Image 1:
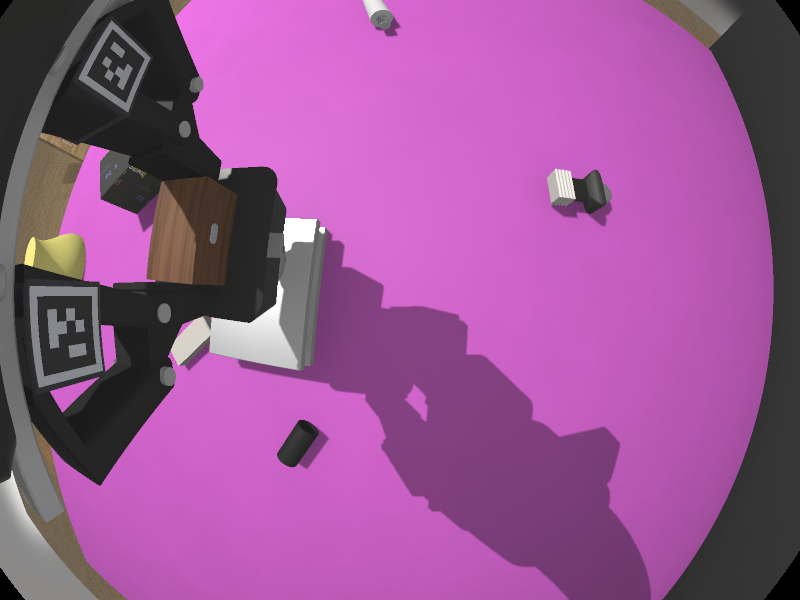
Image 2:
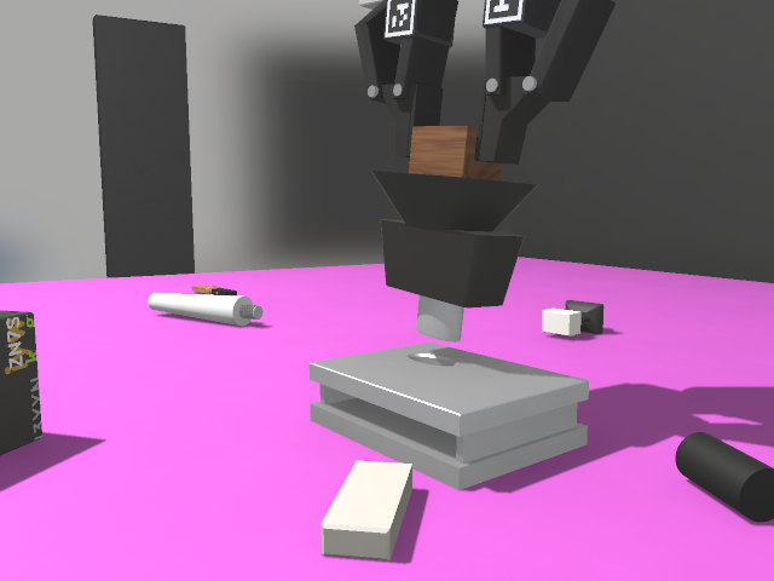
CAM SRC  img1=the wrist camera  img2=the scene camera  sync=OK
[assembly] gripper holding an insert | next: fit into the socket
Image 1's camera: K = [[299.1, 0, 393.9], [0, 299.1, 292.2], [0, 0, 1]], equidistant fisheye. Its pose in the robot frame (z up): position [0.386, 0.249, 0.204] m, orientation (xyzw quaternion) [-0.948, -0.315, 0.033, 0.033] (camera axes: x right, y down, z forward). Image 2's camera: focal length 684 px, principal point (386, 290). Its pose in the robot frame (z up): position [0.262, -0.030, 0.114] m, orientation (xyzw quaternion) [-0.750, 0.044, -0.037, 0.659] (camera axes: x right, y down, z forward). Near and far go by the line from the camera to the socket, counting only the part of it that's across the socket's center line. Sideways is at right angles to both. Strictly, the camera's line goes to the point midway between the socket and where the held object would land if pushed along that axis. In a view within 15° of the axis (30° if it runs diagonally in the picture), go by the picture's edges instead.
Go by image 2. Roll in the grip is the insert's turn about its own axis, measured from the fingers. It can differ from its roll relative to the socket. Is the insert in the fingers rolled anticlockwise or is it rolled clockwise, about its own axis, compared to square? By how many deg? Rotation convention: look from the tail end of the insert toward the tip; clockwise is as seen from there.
Clockwise, 5.2 degrees
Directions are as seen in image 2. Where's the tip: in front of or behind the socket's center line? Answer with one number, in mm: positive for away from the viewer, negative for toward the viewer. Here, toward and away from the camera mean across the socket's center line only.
3.2
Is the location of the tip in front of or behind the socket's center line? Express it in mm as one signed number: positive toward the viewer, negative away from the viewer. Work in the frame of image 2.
-3.2
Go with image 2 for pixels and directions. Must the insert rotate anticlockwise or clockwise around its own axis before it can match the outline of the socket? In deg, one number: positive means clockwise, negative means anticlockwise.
0.2
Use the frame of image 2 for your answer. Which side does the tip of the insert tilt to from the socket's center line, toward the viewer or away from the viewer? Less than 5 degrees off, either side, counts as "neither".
neither
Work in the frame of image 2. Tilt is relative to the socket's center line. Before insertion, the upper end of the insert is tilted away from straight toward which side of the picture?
Right
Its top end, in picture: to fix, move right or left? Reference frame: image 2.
left
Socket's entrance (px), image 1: (274, 262)
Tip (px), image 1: (274, 257)
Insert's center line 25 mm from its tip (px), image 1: (253, 251)
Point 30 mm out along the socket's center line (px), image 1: (248, 250)
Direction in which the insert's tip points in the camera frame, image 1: [0.00, 0.00, 1.00]
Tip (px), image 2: (437, 335)
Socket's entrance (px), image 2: (432, 359)
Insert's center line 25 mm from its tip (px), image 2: (443, 273)
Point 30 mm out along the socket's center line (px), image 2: (432, 283)
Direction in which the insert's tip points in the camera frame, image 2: [-0.08, 0.98, 0.16]
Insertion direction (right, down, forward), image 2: [0.00, 0.99, 0.13]
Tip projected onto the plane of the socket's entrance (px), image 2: (437, 357)
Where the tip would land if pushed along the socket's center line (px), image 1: (281, 261)
